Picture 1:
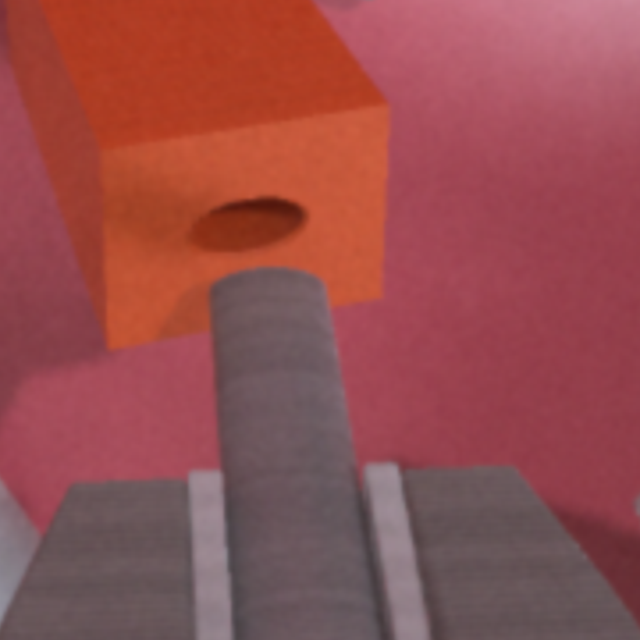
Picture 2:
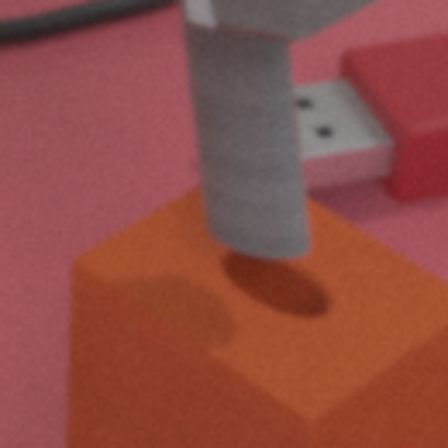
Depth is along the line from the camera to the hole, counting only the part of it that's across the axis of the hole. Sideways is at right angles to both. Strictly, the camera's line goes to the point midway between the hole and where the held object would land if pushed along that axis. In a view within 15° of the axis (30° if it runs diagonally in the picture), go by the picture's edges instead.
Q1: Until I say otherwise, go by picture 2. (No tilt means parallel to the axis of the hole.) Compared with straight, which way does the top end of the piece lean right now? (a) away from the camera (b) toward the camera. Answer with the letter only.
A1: a
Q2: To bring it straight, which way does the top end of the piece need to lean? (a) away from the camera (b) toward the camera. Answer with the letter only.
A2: b
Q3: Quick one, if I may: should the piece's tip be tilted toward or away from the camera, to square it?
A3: Away
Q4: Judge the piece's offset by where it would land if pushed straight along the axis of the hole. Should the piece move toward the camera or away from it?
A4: away
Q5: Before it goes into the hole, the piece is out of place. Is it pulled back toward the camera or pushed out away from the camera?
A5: Pulled back
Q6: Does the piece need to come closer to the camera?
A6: No.
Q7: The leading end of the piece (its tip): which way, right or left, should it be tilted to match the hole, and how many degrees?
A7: Left, 10°
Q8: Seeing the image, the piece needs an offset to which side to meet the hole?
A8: The right
